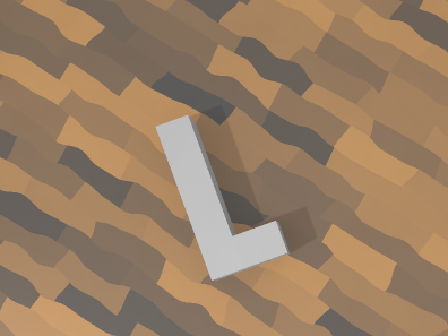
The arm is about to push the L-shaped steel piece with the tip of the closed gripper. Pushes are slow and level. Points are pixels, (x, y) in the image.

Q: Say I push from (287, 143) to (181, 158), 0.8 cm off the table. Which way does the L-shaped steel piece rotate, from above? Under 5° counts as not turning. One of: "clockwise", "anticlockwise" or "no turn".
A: anticlockwise
